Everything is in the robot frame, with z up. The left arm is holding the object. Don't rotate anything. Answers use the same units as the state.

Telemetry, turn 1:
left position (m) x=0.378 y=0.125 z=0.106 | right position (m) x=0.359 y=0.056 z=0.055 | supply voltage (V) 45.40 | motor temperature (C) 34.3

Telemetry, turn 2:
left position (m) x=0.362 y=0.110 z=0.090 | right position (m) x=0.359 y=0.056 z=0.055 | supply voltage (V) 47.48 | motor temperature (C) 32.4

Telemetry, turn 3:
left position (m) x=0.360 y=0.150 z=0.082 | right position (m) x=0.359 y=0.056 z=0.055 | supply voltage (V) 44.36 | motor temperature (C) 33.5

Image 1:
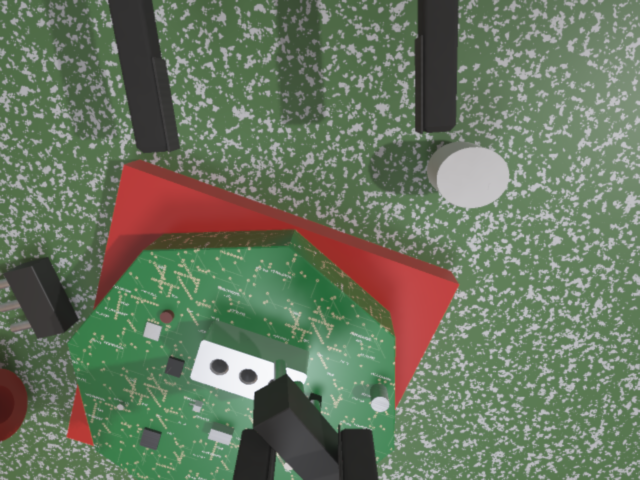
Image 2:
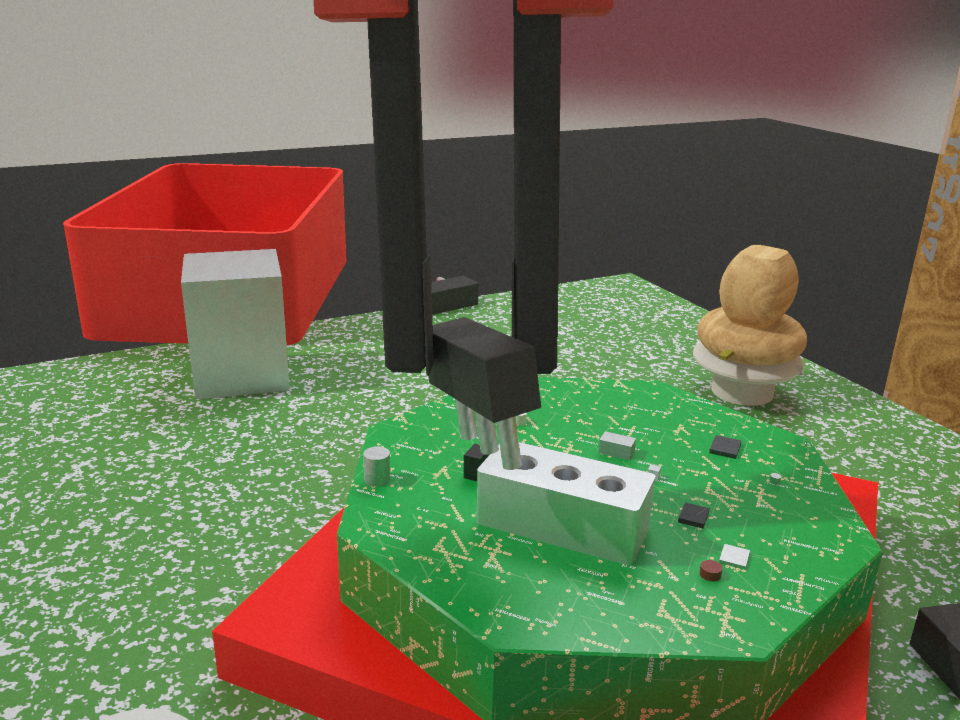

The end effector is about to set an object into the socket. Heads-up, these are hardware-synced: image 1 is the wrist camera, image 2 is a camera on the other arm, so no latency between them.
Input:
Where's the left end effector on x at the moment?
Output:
0.360 m
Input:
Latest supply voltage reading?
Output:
44.36 V
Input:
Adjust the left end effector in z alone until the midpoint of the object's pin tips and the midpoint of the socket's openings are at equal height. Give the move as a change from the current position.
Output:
x=0.000 y=0.000 z=-0.006
